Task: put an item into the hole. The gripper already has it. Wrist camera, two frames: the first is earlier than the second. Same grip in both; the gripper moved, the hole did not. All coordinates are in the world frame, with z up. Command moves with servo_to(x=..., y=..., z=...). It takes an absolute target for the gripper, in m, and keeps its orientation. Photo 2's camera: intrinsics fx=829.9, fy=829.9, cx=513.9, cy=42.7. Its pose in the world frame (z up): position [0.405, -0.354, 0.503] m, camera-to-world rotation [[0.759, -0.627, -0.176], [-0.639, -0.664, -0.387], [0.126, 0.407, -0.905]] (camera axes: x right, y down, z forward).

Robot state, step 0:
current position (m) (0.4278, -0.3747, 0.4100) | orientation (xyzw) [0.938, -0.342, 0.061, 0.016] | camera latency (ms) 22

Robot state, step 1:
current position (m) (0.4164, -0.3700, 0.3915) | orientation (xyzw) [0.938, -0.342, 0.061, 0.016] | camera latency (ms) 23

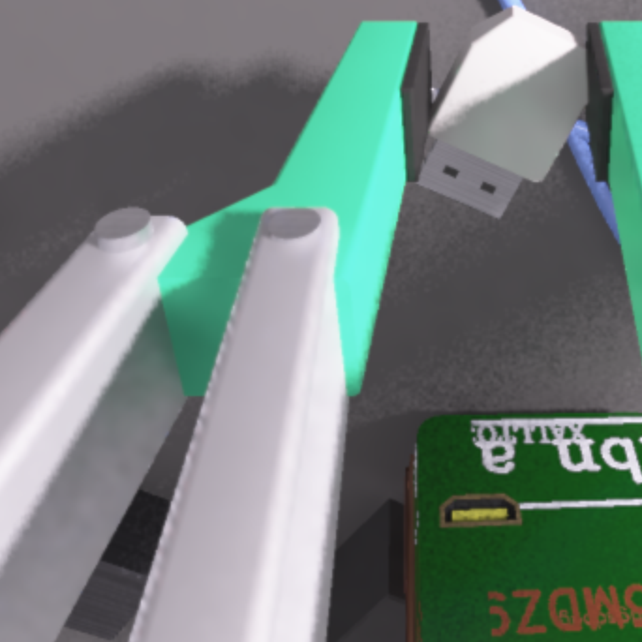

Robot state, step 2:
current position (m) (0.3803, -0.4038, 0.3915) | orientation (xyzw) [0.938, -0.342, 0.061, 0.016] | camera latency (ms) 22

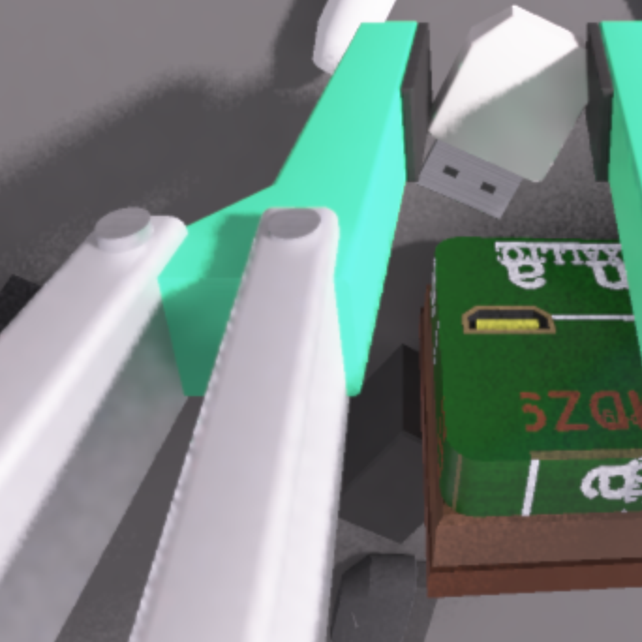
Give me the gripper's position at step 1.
(0.4164, -0.3700, 0.3915)
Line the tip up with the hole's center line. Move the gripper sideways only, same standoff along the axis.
servo_to(x=0.3888, y=-0.4129, z=0.3831)
